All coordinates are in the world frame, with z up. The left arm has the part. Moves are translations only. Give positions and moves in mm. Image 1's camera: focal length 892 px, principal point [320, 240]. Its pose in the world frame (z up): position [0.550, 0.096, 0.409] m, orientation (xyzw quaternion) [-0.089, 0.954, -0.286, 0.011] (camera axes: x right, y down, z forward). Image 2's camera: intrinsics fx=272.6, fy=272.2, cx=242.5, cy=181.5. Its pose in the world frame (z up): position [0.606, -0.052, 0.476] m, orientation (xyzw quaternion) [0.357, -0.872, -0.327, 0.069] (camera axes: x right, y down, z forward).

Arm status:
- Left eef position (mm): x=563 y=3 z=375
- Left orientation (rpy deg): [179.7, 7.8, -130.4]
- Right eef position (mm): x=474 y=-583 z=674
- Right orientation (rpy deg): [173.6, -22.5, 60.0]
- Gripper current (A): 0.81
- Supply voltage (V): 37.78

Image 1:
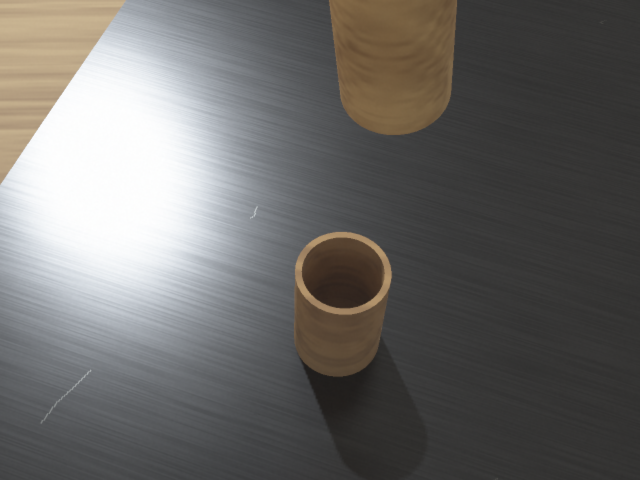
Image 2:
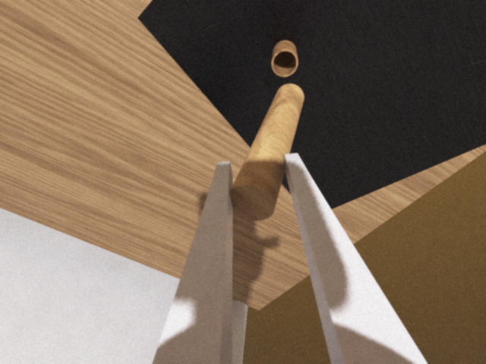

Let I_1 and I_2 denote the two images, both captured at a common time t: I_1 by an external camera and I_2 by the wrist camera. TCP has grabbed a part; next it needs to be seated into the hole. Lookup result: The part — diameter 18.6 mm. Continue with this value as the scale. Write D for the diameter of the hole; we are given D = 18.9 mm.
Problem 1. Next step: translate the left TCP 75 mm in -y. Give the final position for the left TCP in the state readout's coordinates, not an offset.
x=563 y=-72 z=375
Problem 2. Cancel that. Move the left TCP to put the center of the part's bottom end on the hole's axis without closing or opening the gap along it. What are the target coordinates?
x=569 y=2 z=375
